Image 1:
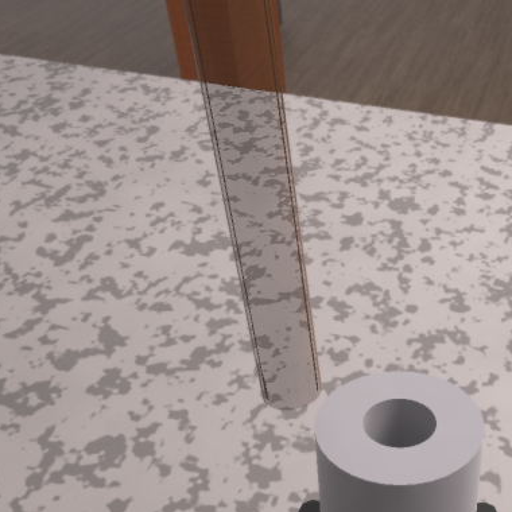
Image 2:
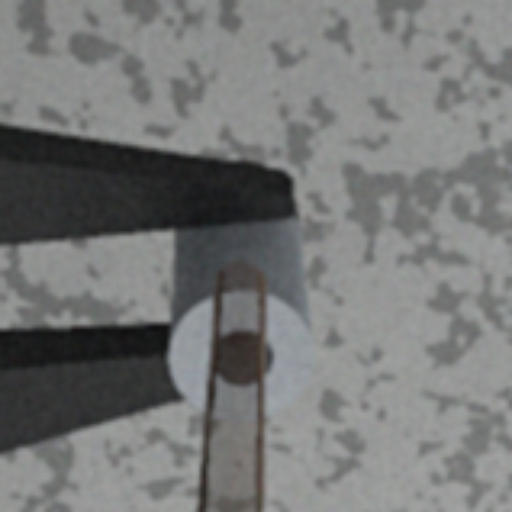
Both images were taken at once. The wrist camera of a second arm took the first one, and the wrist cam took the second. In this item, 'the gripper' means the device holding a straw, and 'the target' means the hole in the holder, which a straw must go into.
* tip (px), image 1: (291, 390)
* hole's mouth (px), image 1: (399, 422)
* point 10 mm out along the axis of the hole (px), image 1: (400, 335)
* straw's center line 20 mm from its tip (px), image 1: (259, 191)
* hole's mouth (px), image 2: (241, 358)
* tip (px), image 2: (240, 286)
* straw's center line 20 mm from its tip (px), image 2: (237, 367)
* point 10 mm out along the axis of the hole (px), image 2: (243, 402)
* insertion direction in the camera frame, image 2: [0.00, -0.62, 0.78]
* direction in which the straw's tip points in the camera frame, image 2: [0.03, -0.58, 0.81]
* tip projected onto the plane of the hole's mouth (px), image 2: (240, 273)
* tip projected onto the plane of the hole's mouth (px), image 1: (294, 416)
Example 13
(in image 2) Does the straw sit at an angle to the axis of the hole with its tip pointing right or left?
right
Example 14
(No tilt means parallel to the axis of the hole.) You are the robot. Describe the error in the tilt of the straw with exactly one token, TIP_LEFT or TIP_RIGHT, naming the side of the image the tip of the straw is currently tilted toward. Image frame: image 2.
TIP_RIGHT
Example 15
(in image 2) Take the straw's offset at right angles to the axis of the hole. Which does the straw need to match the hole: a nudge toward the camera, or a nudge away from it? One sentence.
It needs a nudge away from the camera.
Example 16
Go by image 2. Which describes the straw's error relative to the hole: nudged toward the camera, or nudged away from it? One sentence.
It's nudged toward the camera.
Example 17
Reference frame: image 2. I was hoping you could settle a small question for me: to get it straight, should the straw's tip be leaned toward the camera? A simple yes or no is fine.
Yes
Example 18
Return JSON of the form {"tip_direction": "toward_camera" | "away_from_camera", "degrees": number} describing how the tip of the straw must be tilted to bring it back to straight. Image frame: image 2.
{"tip_direction": "toward_camera", "degrees": 3}
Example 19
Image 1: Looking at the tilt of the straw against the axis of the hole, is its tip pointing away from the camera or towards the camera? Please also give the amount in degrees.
1° away
